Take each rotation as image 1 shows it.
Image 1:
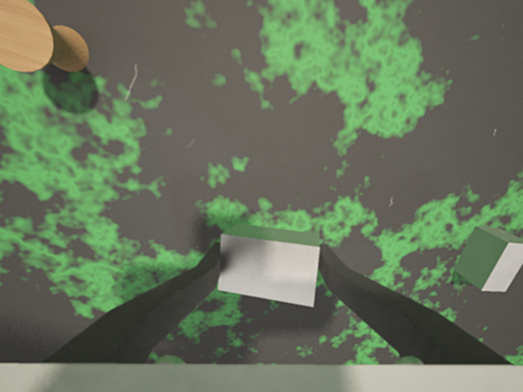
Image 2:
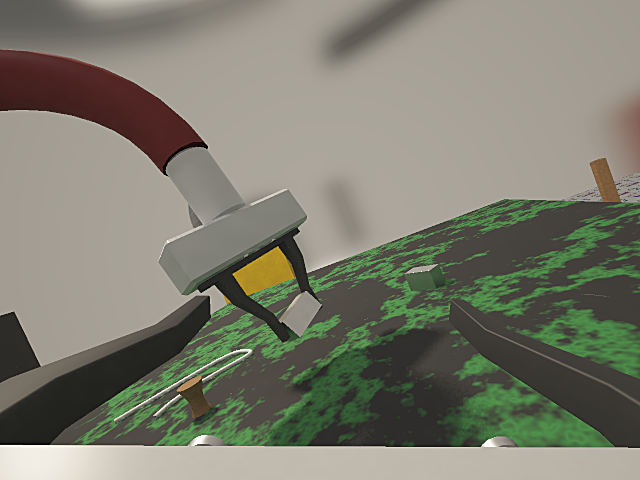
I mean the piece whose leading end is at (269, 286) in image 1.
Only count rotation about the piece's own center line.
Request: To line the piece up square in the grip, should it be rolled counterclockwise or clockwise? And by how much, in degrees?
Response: 12° counterclockwise
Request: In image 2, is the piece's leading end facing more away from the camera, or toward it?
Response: toward
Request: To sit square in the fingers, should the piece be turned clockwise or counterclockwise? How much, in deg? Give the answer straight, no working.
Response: 12° counterclockwise
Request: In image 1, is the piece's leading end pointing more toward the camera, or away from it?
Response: away
